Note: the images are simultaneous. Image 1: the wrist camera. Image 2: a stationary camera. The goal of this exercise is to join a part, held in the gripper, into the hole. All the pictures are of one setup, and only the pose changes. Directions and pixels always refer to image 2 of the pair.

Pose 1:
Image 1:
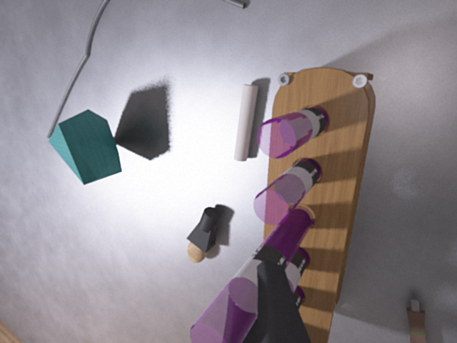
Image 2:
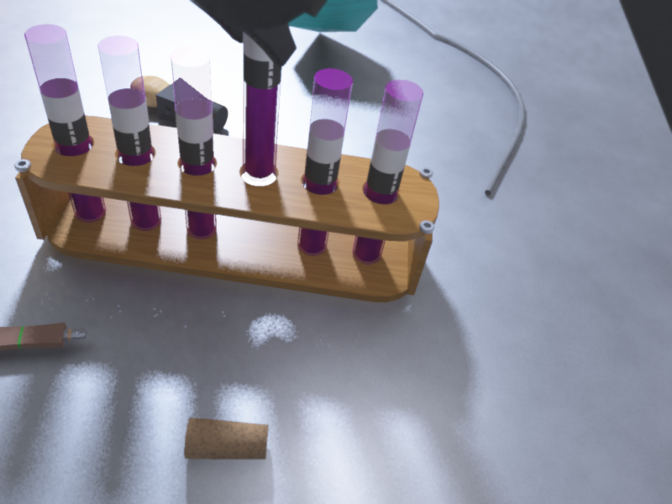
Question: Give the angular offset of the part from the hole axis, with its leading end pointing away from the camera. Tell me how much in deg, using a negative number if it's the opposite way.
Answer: 0

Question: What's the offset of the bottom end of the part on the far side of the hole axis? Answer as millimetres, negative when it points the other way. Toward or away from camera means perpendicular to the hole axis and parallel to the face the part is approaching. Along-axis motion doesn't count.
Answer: 0.1

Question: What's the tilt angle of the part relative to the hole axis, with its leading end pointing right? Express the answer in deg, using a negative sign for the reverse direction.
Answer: 0

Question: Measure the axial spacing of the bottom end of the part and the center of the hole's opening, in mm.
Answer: 0.2

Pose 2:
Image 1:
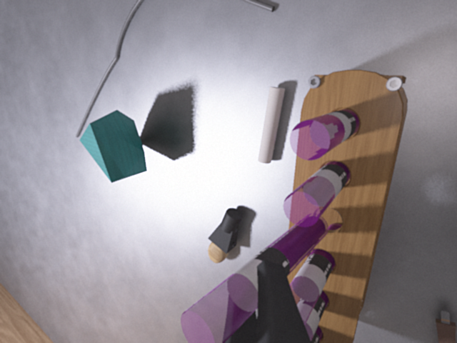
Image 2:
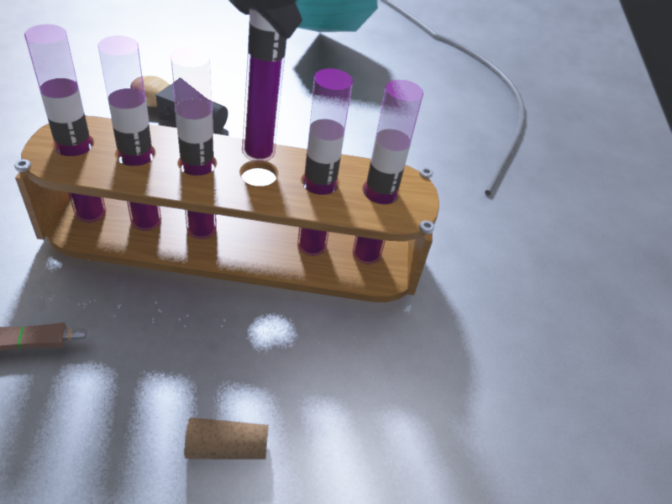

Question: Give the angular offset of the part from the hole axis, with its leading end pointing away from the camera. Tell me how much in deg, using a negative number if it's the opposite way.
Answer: -4

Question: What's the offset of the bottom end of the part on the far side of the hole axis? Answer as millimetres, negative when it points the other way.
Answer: 4.1

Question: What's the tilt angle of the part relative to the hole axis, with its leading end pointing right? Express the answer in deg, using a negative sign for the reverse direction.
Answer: -2

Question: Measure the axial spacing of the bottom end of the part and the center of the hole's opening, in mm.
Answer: 6.4

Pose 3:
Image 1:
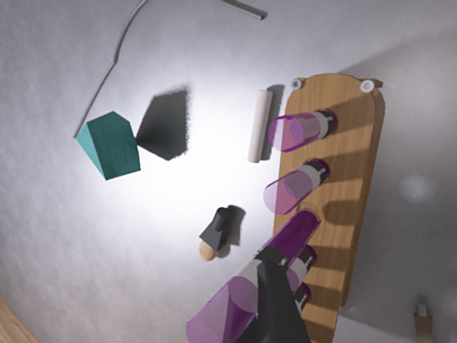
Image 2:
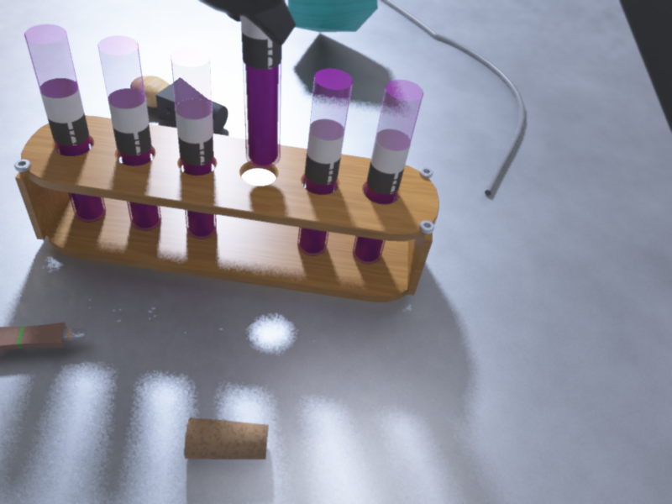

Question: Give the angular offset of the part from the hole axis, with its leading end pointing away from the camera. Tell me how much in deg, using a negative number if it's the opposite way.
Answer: 0

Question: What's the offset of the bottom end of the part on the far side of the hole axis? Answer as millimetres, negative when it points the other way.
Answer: -2.0

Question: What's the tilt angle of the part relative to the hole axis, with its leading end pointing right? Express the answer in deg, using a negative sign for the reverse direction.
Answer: 2

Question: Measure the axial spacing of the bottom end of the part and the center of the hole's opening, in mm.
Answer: 8.8

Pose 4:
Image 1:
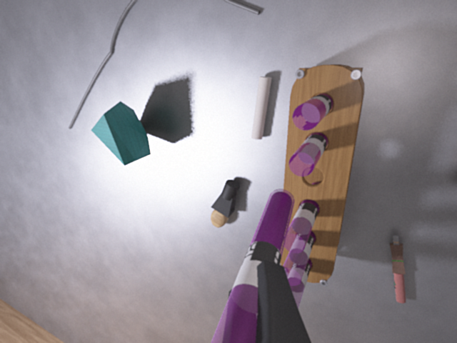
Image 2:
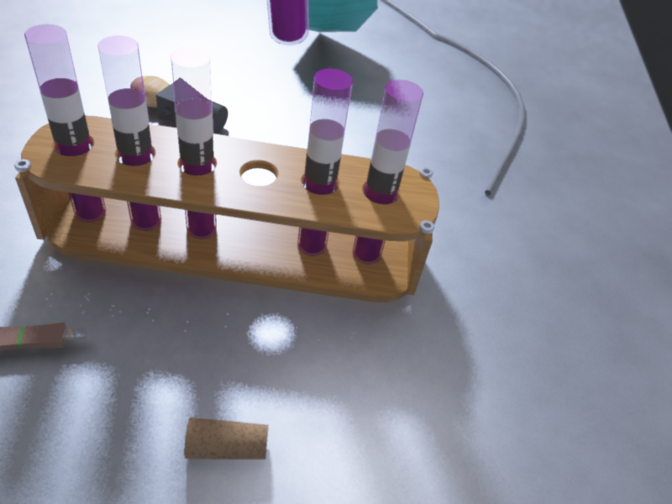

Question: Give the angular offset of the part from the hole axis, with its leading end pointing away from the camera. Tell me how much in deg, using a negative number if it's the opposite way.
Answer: 6

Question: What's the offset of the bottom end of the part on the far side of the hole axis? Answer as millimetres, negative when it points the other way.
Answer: 5.3

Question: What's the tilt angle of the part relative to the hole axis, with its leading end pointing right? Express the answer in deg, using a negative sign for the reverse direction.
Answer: 6

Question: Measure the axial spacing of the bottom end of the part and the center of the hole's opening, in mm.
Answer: 57.4

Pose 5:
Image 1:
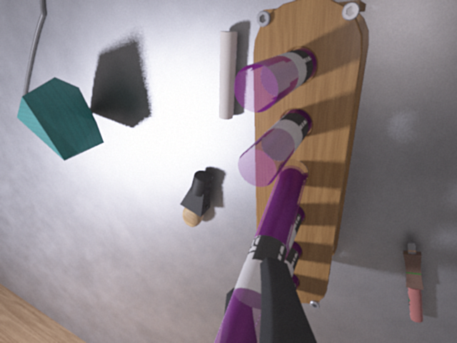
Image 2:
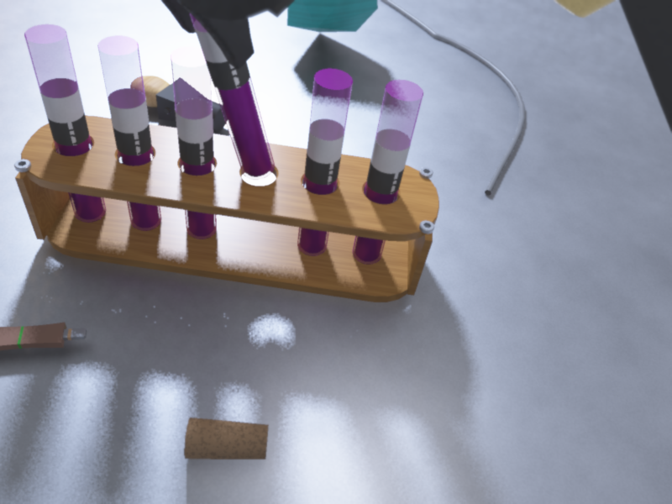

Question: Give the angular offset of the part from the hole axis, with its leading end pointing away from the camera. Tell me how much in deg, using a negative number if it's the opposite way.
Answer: 2

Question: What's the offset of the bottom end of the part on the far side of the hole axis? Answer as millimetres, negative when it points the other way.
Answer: -0.3

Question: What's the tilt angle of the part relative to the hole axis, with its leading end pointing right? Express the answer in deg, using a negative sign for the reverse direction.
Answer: 14

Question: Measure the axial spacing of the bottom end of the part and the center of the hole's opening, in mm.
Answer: 1.6
